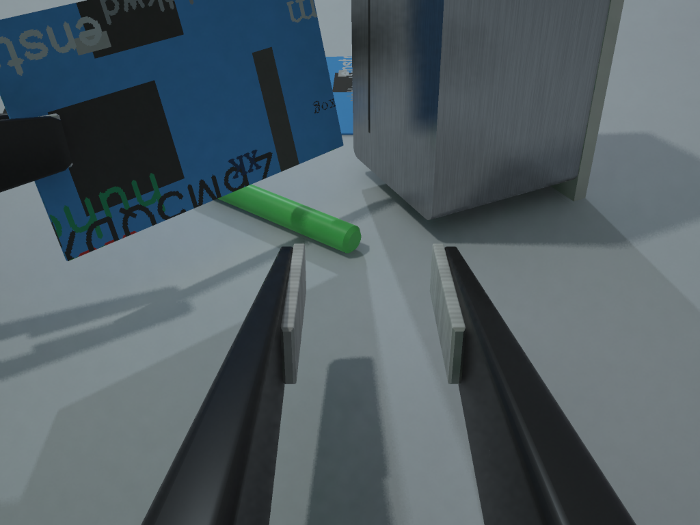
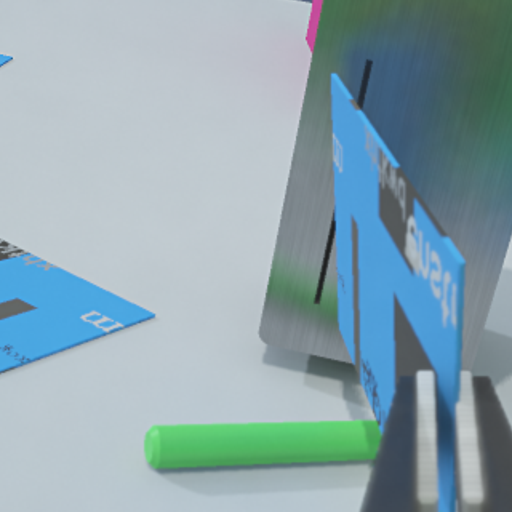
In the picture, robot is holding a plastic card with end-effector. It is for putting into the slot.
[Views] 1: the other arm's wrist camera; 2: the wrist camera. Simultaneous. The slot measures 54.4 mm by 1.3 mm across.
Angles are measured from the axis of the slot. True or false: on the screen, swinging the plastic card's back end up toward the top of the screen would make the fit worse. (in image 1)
False

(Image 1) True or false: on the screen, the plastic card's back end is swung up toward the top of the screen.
False

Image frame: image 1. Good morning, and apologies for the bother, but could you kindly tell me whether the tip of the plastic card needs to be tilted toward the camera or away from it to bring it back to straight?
Toward

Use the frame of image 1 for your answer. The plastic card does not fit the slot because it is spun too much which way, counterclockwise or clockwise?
counterclockwise

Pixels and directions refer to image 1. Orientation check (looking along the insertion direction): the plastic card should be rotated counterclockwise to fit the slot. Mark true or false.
False
